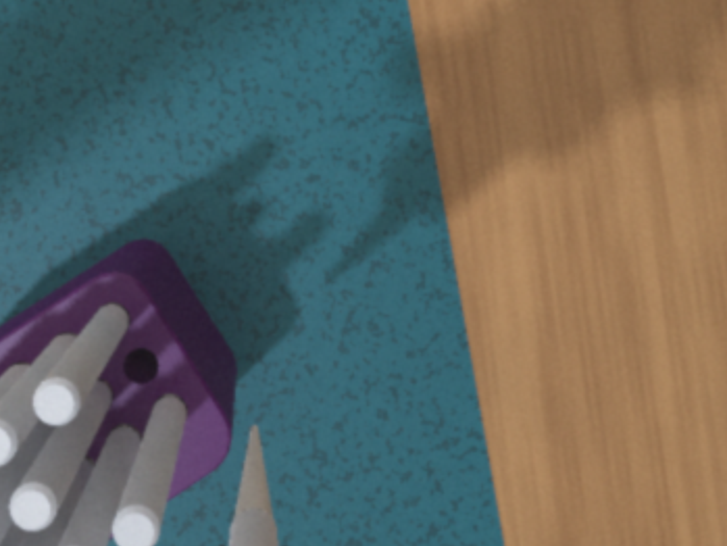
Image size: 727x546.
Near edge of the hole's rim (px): [144, 348]
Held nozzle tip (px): [254, 428]
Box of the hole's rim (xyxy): [123, 348, 158, 384]
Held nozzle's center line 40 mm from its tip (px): [253, 530]
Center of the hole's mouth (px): [141, 366]
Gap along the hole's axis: 0.007 m
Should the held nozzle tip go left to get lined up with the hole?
Yes
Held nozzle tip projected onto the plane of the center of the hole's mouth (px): [254, 414]
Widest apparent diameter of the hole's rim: 36 px
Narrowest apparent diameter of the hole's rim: 35 px
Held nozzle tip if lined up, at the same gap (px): [135, 377]
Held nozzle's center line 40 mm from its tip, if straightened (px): [253, 530]
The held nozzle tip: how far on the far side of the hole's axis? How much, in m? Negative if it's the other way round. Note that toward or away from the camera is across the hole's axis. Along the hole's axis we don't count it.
0.006
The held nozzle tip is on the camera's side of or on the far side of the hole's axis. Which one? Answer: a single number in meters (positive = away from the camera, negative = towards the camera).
0.006
